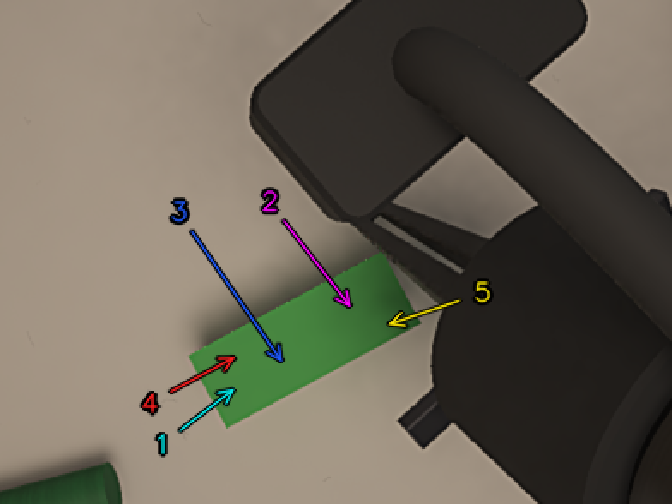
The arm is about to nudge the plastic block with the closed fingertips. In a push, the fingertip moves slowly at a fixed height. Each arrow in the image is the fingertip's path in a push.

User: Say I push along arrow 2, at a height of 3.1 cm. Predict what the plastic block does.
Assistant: It slides, and turns clockwise by about 25° (seen from above).
